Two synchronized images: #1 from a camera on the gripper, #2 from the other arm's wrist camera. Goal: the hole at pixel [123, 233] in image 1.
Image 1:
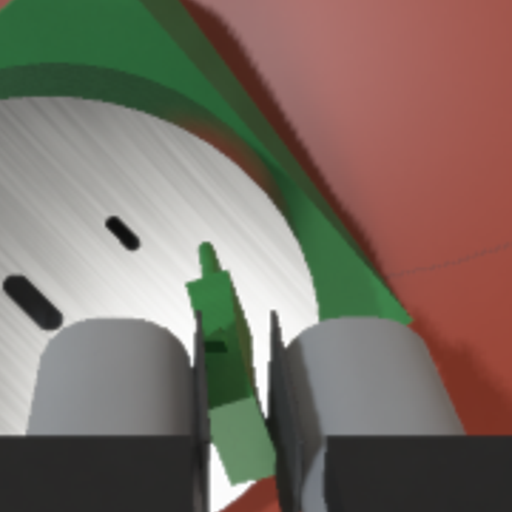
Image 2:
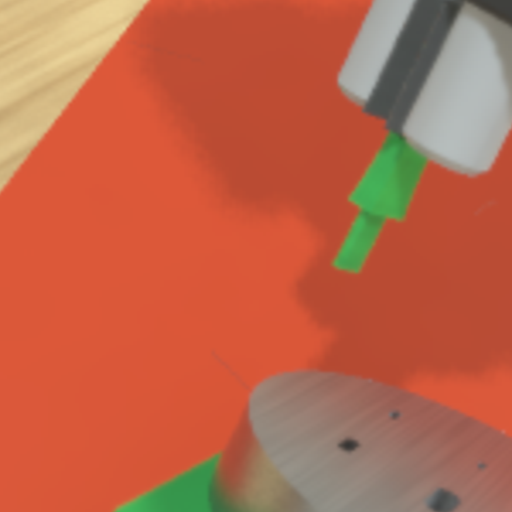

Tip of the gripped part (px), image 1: (211, 262)
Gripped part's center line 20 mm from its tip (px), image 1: (229, 368)
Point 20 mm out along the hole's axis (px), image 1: (118, 307)
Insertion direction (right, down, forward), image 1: [0.00, -0.38, 0.92]
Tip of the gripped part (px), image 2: (345, 268)
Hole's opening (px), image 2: (349, 444)
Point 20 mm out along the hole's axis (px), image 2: (407, 333)
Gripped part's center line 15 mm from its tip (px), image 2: (392, 178)
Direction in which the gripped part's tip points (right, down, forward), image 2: [-0.39, 0.86, 0.34]
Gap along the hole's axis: 24 mm
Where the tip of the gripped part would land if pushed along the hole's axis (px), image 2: (279, 401)
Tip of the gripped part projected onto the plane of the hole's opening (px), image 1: (202, 179)

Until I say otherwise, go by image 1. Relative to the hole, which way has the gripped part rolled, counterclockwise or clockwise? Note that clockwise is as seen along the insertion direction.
Clockwise

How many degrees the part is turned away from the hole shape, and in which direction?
21° clockwise

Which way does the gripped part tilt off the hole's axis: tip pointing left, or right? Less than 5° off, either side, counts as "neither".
neither

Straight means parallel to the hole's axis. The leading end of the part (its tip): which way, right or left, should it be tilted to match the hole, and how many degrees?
Right, 2°

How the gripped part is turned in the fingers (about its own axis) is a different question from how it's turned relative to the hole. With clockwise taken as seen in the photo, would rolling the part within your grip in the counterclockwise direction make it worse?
Yes

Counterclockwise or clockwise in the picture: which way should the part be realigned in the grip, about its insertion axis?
clockwise

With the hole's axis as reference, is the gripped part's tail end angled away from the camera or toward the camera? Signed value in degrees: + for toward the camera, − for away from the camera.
-3

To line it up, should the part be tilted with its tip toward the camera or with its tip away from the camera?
Tilt it 3° with its tip away from the camera.

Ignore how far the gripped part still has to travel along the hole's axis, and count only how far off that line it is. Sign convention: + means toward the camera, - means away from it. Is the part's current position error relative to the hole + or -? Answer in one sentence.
The error is +.

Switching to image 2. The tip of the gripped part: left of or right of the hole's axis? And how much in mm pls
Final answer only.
Left, 12 mm

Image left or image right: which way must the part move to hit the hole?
Image right

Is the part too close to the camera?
No.

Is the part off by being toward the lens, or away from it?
Away from the lens, 4 mm.

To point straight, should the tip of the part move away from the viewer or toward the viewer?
away

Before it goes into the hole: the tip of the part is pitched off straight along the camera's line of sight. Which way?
Toward the lens
